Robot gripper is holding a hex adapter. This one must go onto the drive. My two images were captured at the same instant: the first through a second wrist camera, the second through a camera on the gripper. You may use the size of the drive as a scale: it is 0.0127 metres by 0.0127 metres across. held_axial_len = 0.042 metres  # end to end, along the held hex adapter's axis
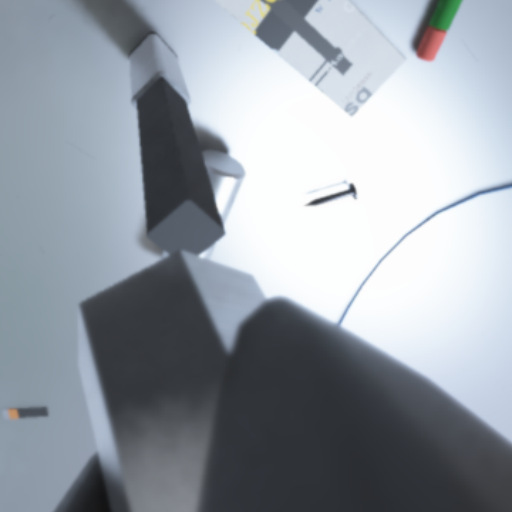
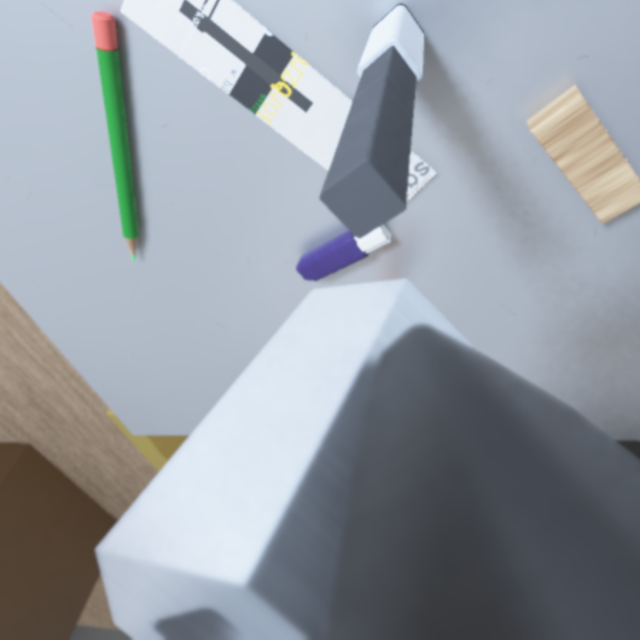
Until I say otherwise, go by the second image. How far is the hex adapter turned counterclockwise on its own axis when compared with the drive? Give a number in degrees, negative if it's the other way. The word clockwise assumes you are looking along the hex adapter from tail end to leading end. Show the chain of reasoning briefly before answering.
Across its leading end, its midline runs from (317, 292) to (443, 417)
Matched to the drive, that would run from (328, 285) to (432, 421)
So it's rolled about 10° counterclockwise
Answer: +10
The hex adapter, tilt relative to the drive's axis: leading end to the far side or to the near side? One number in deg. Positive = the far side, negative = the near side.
+8
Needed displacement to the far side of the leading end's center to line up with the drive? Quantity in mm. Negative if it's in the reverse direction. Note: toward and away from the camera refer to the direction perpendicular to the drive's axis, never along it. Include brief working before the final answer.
The second image: leading end at (382, 356), drive at (362, 202)
The first image: leading end at (164, 318), drive at (187, 234)
Let g be the gap along the axis, d the offset away from the second image's camera, and s the offset to the right in the second image
s ≈ 7.4 mm
In the second image it looks 22.1 mm out along the axis: 0.52 g + 0.85 d - 0.06 s = 22.1
In the first image it looks 11.8 mm out along the axis: 0.59 g - 0.79 d - 0.17 s = 11.8
Solving: g = 31.7 mm, d = 7.1 mm
Answer: -7.1
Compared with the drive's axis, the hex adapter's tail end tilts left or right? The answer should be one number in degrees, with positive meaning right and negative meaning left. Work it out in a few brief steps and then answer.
Leading end at (382, 356)
30 mm back along its center line: (297, 530)
If it were straight, that would be at (360, 569)
The difference has a component of 67.6 px left
At about 9.51 px/mm, that's 67.6 / 9.51 = 7.1 mm
Its tail end leans asin(7.1 / 30) = 14° that way, so its leading end points right
Answer: -14
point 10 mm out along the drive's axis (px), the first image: (192, 263)
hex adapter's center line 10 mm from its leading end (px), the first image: (186, 375)
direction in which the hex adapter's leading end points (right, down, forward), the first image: [-0.35, -0.71, 0.61]
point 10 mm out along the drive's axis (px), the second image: (356, 231)
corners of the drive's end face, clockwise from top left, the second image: (317, 197), (366, 160), (408, 208), (358, 240)
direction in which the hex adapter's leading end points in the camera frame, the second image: [0.35, -0.49, 0.79]
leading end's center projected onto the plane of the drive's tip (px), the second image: (394, 237)
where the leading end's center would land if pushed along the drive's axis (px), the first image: (153, 206)
